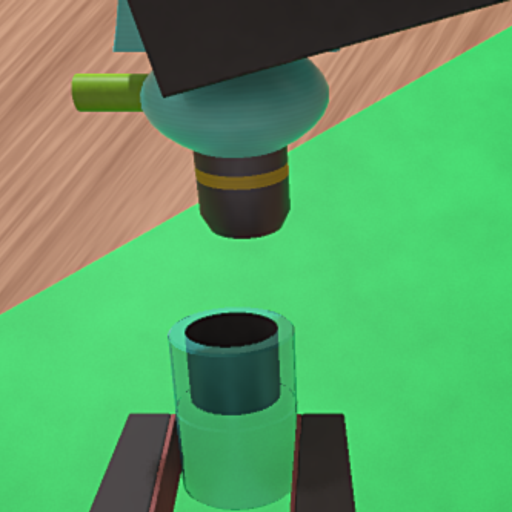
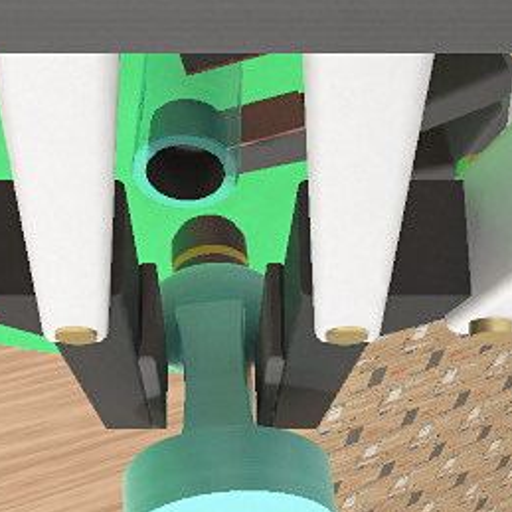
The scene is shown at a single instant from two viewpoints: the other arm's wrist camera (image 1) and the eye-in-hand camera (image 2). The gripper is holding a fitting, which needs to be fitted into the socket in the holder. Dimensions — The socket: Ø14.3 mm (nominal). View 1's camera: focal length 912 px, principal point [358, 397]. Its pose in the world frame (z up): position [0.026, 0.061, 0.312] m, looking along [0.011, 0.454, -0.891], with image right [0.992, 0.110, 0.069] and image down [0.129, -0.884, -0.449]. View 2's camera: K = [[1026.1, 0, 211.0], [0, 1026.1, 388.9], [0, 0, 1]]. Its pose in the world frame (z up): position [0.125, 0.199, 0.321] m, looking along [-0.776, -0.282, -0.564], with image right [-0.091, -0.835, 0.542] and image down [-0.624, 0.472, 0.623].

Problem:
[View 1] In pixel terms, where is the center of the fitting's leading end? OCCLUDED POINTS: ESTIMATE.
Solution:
[246, 224]

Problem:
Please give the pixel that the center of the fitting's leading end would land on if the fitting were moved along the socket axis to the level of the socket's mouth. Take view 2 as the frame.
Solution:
[211, 155]

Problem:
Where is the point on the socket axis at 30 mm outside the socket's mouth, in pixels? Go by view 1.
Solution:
[218, 130]

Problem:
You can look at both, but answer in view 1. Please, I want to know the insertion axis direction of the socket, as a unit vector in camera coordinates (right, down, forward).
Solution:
[0.00, 0.89, 0.45]

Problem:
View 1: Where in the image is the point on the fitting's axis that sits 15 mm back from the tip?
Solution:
[237, 117]

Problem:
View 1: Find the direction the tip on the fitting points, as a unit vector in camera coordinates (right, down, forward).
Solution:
[0.01, 0.84, 0.54]

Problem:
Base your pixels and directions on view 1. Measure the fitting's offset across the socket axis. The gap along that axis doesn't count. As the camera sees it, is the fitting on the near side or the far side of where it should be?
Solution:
the near side

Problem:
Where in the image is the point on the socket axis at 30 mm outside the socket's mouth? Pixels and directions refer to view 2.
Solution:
[175, 308]

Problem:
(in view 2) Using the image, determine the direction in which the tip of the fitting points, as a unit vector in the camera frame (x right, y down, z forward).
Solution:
[-0.06, -0.85, 0.53]

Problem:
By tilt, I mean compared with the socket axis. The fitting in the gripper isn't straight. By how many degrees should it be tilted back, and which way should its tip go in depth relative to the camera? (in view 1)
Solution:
5.7°, tip toward the camera

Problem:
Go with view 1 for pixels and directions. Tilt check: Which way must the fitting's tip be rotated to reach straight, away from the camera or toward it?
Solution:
The tip must be rotated 5.7° toward the camera.

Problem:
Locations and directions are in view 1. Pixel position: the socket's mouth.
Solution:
[231, 329]

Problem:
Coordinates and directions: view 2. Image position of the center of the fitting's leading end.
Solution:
[207, 235]

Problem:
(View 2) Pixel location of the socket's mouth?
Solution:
[185, 173]

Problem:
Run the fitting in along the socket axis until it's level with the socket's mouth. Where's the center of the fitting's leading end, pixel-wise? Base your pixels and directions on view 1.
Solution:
[253, 343]
